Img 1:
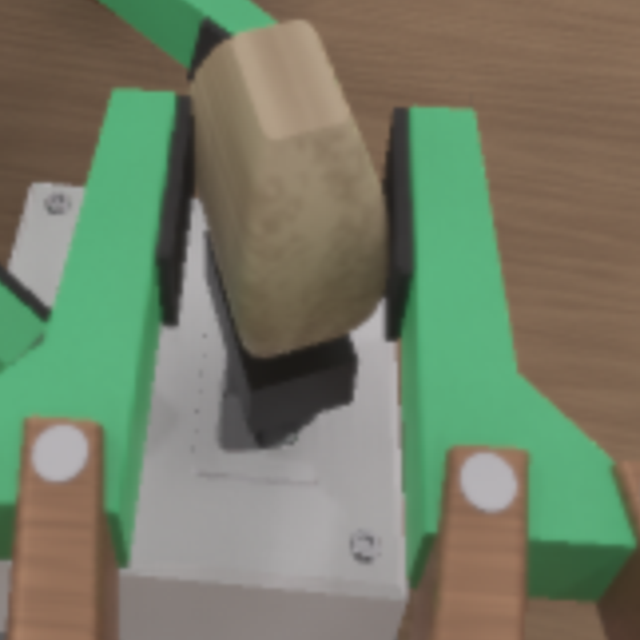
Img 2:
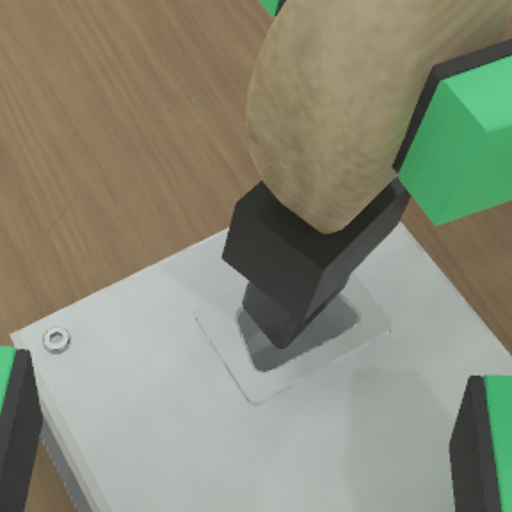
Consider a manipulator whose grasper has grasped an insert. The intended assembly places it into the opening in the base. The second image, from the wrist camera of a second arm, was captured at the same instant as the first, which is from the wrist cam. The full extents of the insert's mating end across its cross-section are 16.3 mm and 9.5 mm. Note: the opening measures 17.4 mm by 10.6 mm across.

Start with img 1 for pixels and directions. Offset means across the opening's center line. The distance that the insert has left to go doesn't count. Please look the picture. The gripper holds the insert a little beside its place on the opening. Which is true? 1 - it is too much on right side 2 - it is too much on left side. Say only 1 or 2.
1
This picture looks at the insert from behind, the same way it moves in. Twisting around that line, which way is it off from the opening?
Counterclockwise.
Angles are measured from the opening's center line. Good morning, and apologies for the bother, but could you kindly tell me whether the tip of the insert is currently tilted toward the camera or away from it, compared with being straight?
Away
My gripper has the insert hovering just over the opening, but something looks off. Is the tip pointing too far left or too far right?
Too far right.
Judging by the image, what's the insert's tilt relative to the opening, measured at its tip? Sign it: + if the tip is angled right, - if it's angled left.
3°
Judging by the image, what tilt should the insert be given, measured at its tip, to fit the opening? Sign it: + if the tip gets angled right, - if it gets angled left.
-3°
